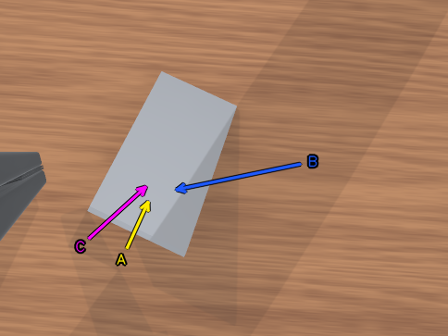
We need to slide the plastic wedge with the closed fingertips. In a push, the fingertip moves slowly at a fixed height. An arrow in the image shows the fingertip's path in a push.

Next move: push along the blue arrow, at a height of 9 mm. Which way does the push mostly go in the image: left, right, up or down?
left

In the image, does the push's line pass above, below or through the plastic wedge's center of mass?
Below it

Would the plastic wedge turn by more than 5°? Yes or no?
Yes
